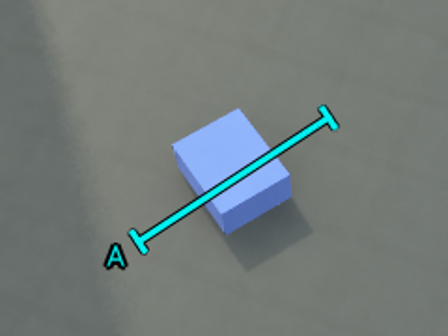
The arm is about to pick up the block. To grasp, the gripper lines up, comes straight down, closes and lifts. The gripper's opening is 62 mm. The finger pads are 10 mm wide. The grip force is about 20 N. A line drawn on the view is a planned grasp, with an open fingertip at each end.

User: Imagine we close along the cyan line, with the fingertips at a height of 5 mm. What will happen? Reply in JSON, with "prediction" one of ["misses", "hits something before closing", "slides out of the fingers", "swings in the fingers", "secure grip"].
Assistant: {"prediction": "secure grip"}
